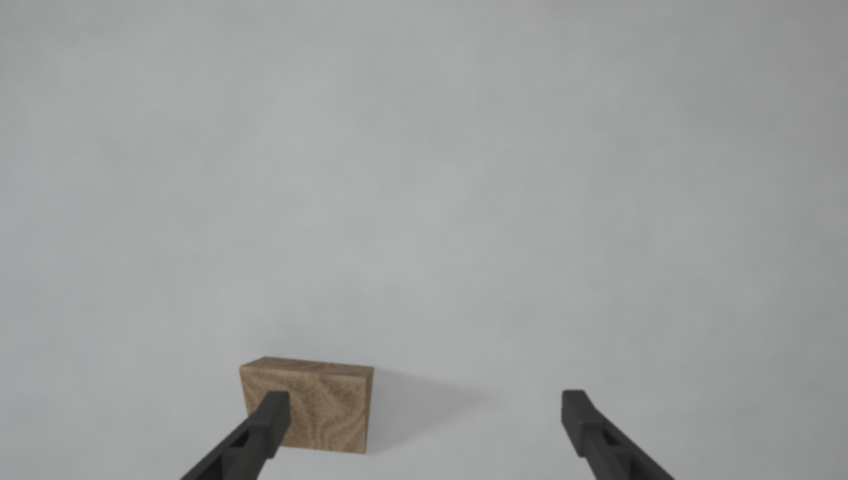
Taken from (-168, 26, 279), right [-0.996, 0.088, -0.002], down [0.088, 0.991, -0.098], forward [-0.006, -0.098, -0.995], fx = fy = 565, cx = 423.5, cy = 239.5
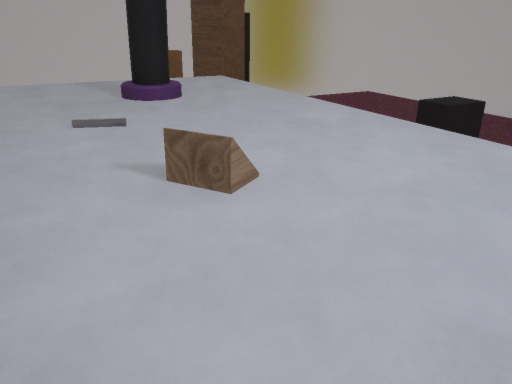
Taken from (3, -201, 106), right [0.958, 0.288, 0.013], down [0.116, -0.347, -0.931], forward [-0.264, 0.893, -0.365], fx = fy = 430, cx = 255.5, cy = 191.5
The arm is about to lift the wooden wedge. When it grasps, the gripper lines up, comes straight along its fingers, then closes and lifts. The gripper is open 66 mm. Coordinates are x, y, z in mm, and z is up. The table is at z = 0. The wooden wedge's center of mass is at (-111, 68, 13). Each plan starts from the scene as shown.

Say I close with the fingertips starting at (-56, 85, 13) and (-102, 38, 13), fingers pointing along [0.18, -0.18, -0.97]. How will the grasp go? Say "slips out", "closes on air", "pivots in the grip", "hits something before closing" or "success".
slips out

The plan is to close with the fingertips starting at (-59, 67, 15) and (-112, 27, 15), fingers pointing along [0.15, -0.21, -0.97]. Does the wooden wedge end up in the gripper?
No.
